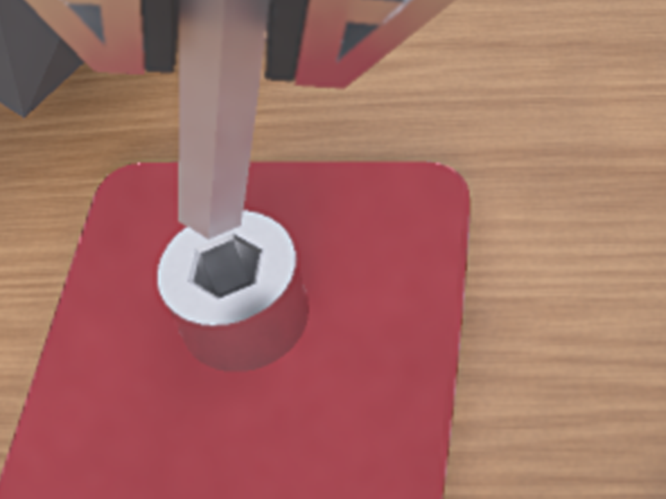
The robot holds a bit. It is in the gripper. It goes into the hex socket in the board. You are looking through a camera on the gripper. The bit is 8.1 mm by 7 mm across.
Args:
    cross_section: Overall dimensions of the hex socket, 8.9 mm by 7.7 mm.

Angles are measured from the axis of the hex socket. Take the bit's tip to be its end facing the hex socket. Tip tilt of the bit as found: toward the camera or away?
As found, the tip is tilted 18° away from the camera.
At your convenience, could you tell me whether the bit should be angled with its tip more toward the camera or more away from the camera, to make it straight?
Toward
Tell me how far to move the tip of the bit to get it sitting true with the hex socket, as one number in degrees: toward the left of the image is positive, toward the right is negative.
-11°
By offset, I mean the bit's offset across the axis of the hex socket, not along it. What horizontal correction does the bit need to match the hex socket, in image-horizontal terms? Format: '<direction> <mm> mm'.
left 0.7 mm
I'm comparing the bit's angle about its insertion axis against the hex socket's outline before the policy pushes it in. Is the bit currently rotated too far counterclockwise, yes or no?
Yes.
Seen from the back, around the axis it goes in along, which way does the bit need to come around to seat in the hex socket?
Clockwise
